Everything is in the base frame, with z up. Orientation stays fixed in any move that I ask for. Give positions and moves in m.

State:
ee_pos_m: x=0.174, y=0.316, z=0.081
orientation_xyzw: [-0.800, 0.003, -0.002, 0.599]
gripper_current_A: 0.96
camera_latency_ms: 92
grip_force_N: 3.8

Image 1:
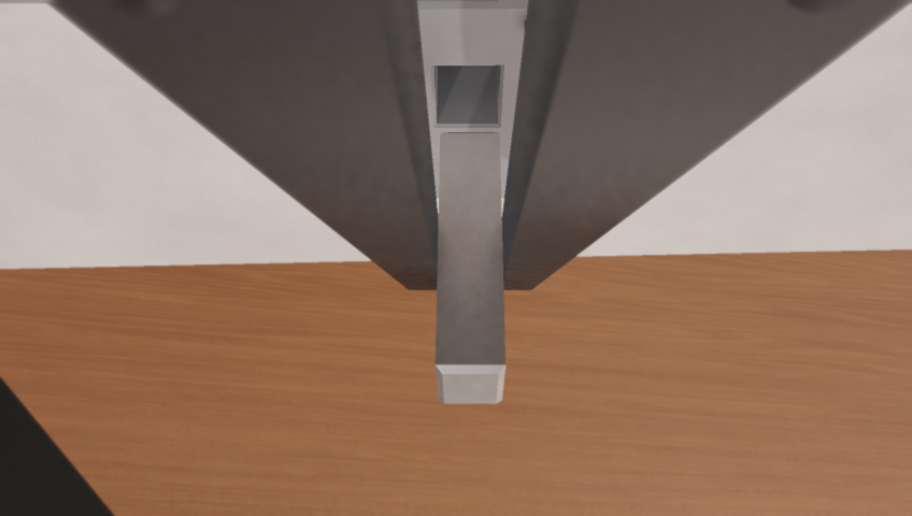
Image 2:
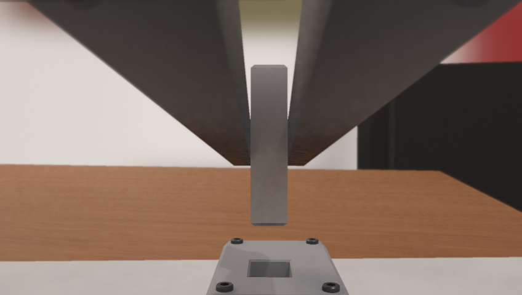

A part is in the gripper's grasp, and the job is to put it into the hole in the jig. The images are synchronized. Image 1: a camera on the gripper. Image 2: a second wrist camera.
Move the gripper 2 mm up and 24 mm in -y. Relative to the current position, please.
x=0.000, y=-0.024, z=0.002
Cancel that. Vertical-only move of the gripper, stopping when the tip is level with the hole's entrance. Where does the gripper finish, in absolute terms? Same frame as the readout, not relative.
x=0.174, y=0.316, z=0.065
